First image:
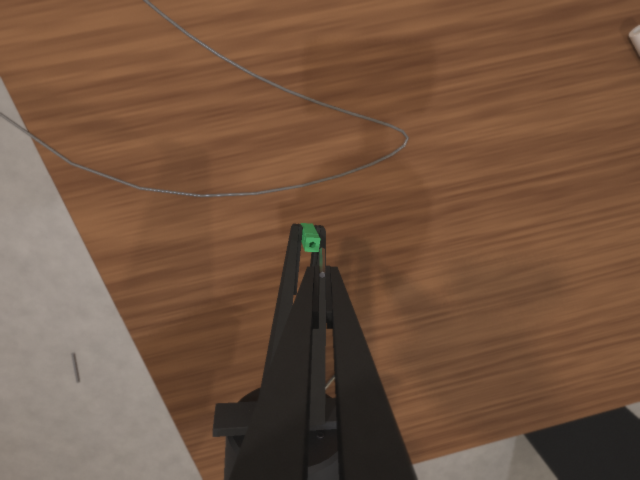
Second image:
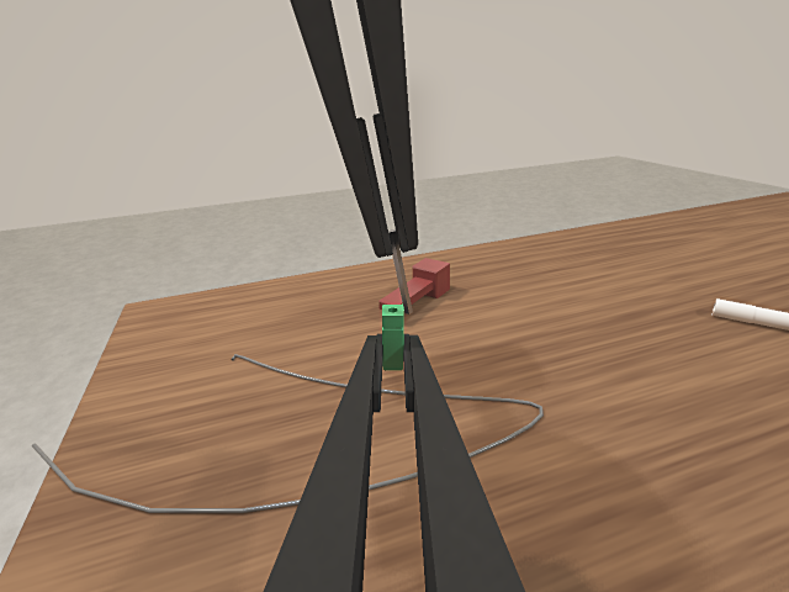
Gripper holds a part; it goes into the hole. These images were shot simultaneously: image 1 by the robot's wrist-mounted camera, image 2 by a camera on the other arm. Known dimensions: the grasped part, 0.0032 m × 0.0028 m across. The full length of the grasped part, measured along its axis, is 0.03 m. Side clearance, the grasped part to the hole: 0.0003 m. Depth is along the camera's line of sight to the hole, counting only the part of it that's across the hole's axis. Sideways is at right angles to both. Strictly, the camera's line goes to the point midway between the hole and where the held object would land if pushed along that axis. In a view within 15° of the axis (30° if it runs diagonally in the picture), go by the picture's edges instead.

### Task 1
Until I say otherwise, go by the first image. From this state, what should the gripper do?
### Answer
Tilt the part's rear end 9 deg to the right and 6 deg further from the camera, pivoting on its tip. Roll it 8 deg clockwise, as seen from its rear end. Move the part 3.5 mm to the left and 5.0 mm nearer to the camera. Then slide it straight in.
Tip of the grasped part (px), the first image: (322, 250)
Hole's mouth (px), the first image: (312, 244)
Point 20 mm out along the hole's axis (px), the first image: (319, 261)
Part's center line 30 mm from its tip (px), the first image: (322, 274)
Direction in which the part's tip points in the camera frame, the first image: [0.00, -0.35, 0.94]
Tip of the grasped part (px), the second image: (408, 312)
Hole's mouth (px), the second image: (392, 310)
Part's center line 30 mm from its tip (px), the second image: (391, 231)
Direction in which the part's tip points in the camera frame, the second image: [0.19, 0.88, 0.43]
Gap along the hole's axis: 0.4 mm
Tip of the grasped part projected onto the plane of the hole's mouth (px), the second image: (408, 313)
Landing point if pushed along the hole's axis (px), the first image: (322, 249)
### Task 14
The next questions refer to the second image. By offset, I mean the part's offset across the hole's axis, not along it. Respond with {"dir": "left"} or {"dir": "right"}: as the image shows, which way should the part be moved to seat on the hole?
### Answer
{"dir": "left"}
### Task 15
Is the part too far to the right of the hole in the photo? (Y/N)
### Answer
Y
